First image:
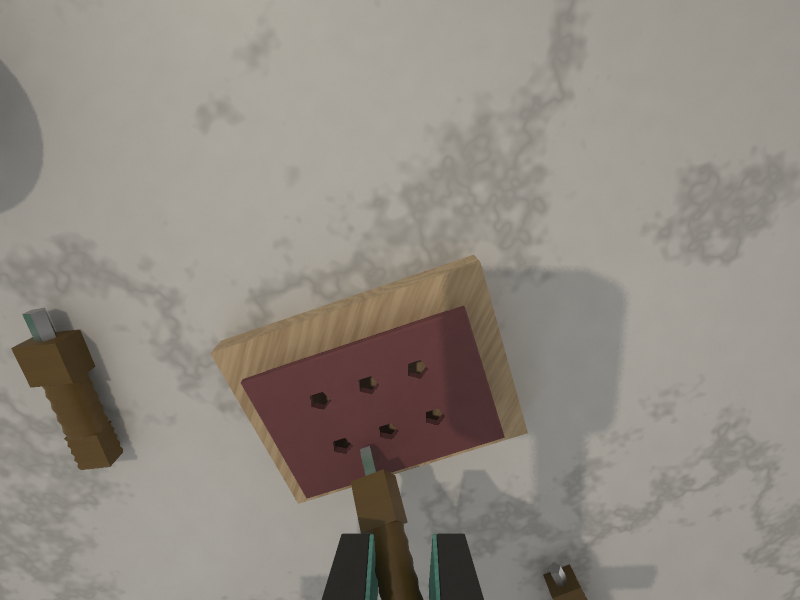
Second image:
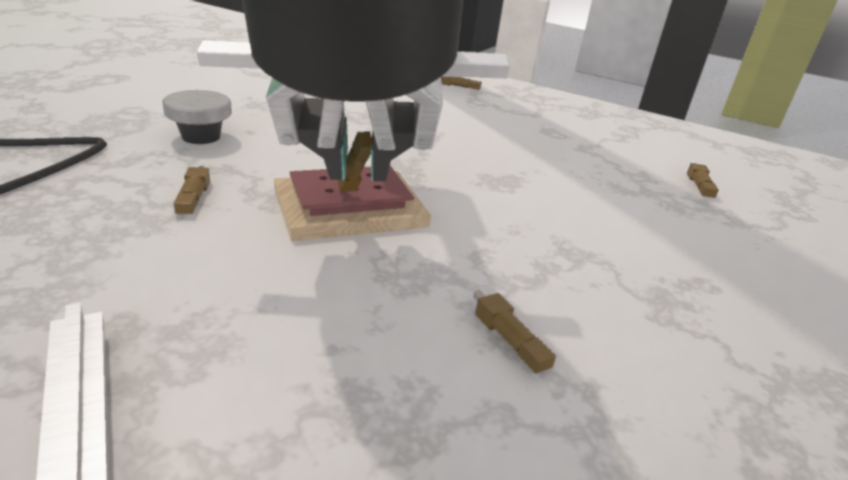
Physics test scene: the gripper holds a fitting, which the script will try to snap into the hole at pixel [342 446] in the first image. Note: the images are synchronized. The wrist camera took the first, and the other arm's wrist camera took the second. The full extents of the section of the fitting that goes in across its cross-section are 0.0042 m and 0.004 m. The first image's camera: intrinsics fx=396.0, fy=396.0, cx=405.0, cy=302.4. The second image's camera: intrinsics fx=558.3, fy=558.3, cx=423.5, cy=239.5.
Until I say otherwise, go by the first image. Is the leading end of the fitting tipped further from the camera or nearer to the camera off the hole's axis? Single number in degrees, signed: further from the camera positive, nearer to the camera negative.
-32

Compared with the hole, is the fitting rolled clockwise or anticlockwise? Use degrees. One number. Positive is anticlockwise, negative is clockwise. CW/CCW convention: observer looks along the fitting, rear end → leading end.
2

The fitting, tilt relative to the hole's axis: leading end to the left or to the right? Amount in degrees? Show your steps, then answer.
Leading end at (367, 448)
20 mm back along its center line: (388, 541)
If it were straight, that would be at (363, 520)
The difference has a component of 29.8 px to the right
At about 4.92 px/mm, that's 29.8 / 4.92 = 6.1 mm
Its rear end leans asin(6.1 / 20) = 18° that way, so its leading end points to the left
Answer: left, 18°

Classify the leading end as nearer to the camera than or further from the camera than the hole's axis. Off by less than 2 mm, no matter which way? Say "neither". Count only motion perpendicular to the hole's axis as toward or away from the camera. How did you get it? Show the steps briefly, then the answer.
The first image: leading end at (367, 448), hole at (342, 446)
The second image: leading end at (342, 189), hole at (329, 190)
Let g be the gap along the axis, d the offset away from the first image's camera, and s the offset to the right in the first image
s ≈ 6.0 mm
In the first image it looks 0.0 mm out along the axis: 0.65 g + 0.76 d - 0.03 s = 0.0
In the second image it looks 1.0 mm out along the axis: 0.89 g - 0.44 d - 0.1 s = 1.0
Solving: g = 1.3 mm, d = -0.9 mm
Answer: neither

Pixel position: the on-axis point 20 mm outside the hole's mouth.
(332, 516)

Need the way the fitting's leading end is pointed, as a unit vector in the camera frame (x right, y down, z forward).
[-0.28, -0.78, 0.56]

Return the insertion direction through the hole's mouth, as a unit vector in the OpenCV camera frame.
[-0.05, -0.35, 0.94]

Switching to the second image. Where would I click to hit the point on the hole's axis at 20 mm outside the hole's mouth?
(330, 151)

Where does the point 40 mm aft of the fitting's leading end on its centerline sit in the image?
(363, 143)

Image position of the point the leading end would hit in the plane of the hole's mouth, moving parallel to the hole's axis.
(342, 191)

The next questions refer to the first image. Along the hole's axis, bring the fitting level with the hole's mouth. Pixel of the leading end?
(367, 445)
